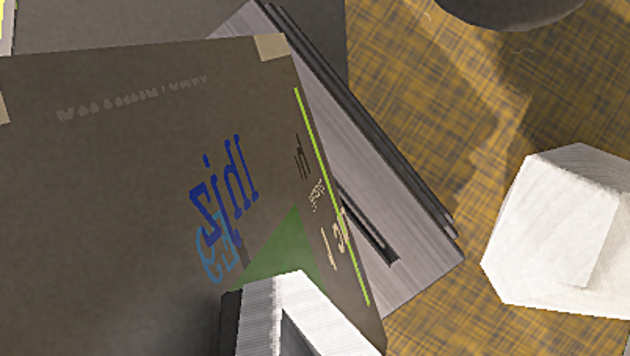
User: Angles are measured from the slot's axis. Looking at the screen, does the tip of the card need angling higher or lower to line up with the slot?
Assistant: Lower

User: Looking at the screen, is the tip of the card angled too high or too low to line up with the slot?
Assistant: Too high

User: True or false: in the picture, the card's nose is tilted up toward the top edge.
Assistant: True

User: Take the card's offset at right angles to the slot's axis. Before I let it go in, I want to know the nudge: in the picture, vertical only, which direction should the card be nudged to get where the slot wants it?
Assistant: Down

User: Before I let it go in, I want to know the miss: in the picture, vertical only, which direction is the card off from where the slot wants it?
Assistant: Up

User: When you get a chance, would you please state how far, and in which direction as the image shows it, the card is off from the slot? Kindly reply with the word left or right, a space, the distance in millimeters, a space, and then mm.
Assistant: right 7.7 mm

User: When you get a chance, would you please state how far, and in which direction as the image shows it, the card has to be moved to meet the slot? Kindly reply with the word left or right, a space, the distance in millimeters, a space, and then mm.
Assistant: left 7.7 mm

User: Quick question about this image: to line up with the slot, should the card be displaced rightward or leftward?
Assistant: It should be displaced leftward.

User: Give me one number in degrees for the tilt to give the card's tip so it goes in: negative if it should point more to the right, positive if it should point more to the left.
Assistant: +3°

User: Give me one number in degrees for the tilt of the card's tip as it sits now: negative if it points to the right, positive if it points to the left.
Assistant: -3°

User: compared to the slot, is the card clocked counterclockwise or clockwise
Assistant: clockwise

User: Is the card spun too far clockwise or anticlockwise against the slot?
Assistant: clockwise
